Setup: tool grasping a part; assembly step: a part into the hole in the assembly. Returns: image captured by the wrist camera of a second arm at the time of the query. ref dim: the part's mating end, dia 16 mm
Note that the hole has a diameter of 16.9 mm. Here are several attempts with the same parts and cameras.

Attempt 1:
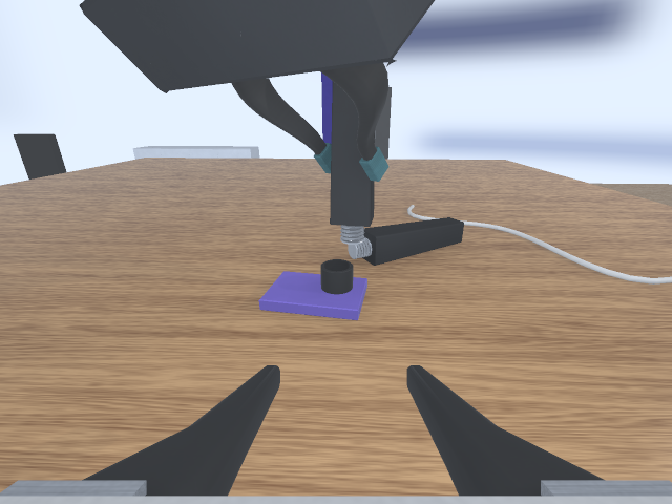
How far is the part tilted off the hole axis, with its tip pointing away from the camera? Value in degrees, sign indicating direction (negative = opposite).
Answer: 0

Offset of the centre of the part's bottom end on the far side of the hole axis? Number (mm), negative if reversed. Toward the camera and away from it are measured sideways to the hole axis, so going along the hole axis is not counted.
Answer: 10

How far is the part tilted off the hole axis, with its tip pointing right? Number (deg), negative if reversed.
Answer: 0

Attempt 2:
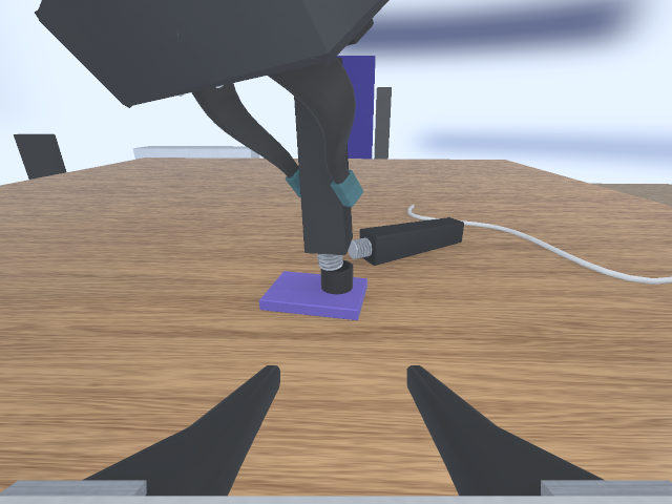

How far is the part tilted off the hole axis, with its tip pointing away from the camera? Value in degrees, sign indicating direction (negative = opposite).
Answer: 6

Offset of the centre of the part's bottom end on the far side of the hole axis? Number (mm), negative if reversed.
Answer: -4

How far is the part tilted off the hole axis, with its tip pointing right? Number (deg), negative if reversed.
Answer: 2

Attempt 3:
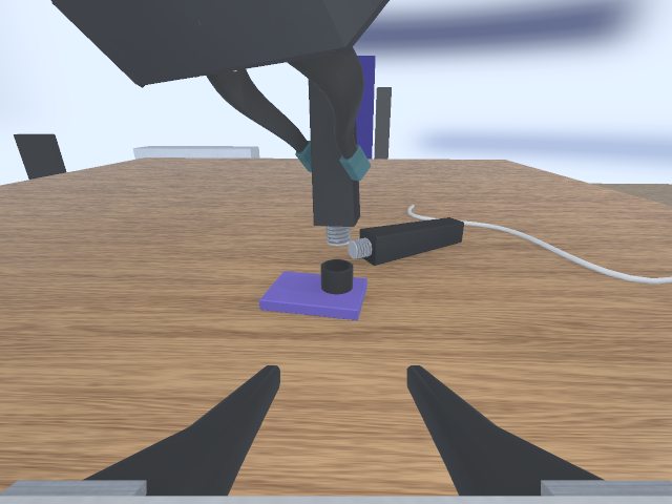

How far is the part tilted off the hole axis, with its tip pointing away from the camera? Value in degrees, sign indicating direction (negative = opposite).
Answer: 0

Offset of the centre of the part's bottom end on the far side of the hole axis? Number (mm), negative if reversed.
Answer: 4

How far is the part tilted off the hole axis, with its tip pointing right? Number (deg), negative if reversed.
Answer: 2

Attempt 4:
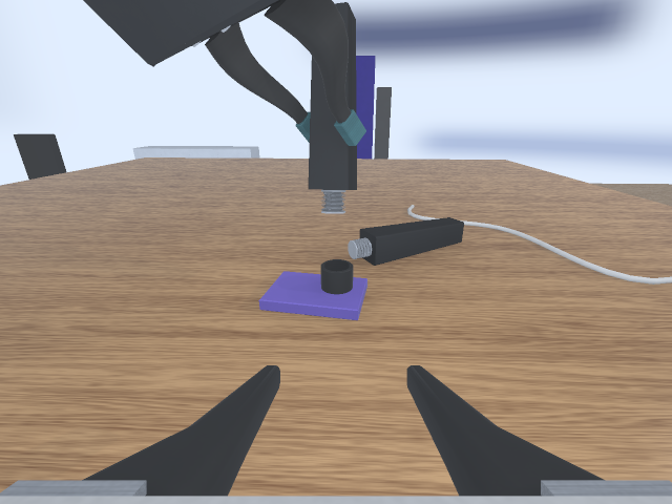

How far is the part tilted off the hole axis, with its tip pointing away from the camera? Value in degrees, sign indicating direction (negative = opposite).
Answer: -11

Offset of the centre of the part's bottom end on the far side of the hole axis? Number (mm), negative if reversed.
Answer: 8

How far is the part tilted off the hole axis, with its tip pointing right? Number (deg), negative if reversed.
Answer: -1

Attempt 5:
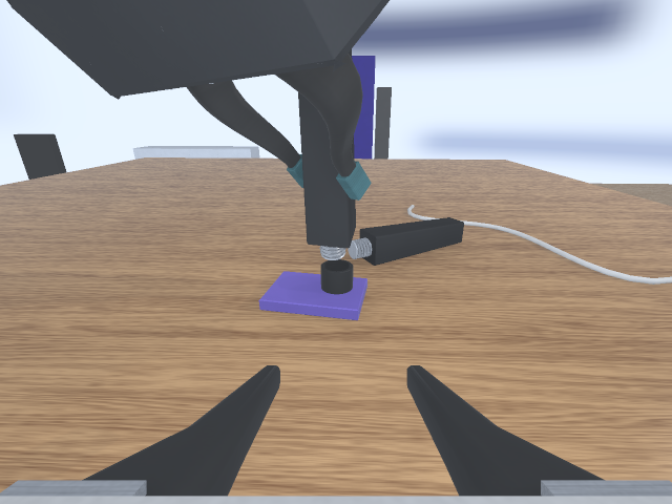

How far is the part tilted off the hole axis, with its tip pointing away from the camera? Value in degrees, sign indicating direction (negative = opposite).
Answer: 15

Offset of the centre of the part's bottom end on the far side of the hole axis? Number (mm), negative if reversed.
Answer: -4

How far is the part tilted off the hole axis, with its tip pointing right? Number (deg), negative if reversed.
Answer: 1

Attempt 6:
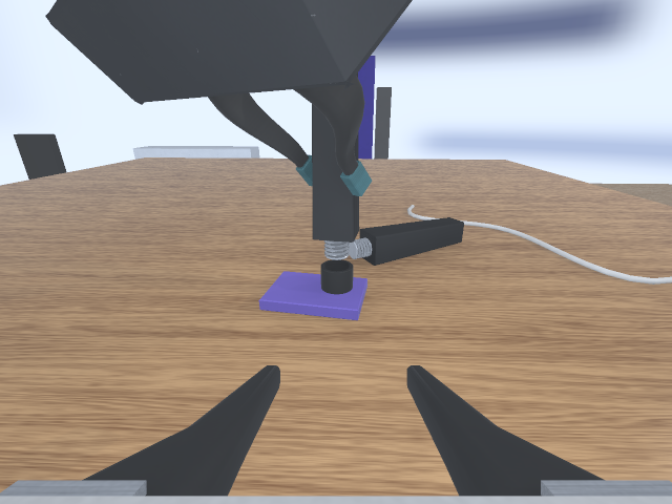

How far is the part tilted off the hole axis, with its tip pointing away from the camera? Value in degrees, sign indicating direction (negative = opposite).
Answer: 0

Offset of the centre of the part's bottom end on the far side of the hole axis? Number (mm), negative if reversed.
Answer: 0

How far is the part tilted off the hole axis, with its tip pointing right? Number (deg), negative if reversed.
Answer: 0

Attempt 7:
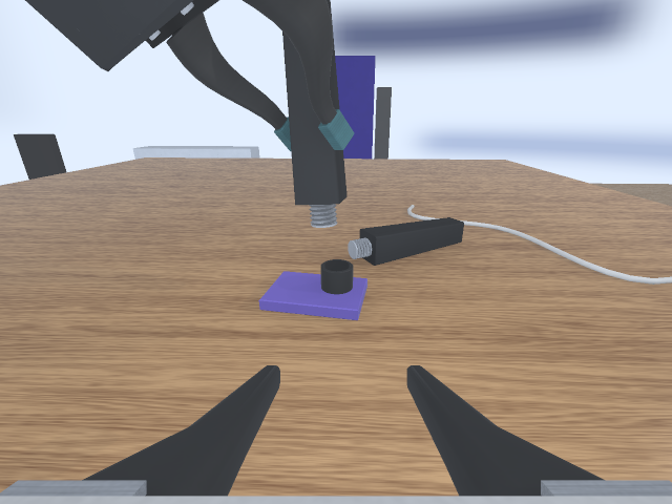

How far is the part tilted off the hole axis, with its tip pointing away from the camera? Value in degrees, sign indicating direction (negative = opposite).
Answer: -4

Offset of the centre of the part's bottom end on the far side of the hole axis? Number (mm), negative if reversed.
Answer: -7

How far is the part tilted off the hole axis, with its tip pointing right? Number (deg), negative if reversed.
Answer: 3

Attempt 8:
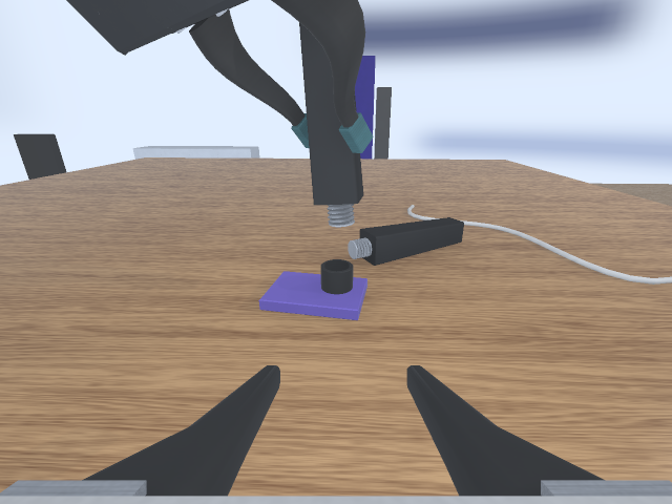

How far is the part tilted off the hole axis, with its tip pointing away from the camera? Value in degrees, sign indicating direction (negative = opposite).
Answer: -2

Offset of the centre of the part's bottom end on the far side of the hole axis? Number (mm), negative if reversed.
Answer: -6

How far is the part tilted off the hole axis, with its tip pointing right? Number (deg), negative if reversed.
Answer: 5
